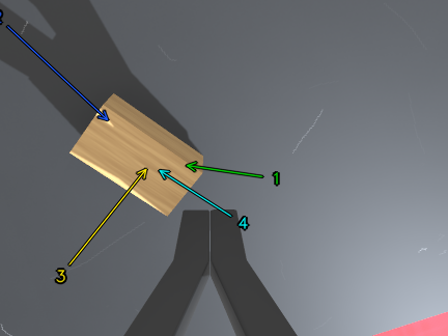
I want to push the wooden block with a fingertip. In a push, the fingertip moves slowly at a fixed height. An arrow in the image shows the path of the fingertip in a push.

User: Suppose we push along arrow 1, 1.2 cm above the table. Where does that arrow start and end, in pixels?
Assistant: From (262, 176) to (187, 165)

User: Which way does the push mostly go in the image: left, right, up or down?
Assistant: left

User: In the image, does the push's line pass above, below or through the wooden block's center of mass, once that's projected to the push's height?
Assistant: Through it

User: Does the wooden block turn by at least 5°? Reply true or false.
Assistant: false
